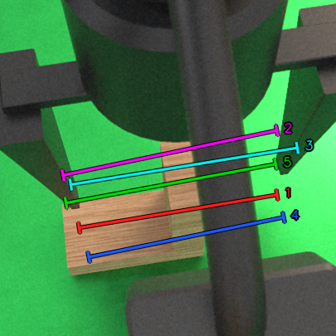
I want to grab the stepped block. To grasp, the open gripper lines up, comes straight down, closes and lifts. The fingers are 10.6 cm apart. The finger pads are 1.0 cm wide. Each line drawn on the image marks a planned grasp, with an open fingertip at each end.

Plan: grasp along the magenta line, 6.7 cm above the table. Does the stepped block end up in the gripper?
Yes.
